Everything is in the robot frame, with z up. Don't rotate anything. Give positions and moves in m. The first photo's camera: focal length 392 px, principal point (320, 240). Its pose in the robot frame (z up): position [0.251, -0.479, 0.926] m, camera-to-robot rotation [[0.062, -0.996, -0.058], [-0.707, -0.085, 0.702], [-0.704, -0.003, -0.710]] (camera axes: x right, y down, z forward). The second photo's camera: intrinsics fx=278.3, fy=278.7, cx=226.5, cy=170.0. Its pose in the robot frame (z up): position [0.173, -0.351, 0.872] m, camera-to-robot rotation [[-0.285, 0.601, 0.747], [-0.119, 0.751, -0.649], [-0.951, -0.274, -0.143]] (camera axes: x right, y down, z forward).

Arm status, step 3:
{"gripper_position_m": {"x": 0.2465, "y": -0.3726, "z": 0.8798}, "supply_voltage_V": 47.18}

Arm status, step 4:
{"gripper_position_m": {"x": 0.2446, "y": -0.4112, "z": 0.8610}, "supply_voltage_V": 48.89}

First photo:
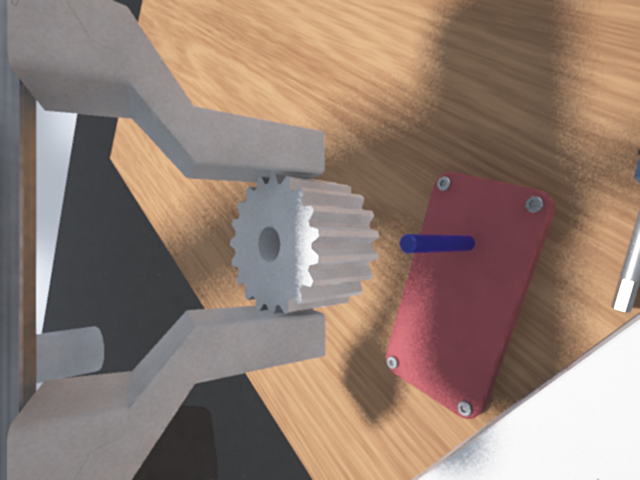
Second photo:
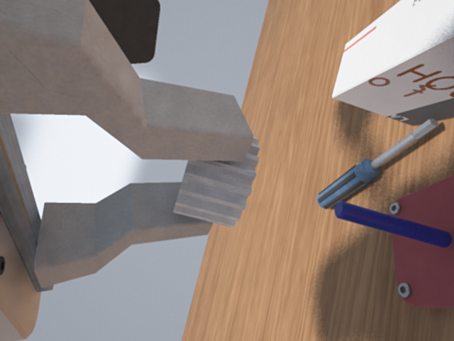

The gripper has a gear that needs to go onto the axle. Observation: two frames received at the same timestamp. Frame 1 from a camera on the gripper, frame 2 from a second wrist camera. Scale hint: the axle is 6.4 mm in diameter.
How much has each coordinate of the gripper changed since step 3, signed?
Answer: {"x": -0.0019, "y": -0.0386, "z": -0.0188}
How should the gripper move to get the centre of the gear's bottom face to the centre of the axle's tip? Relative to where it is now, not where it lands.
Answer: {"x": -0.0001, "y": 0.0002, "z": -0.0364}
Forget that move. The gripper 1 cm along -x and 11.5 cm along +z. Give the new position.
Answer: {"x": 0.2346, "y": -0.4112, "z": 0.9760}
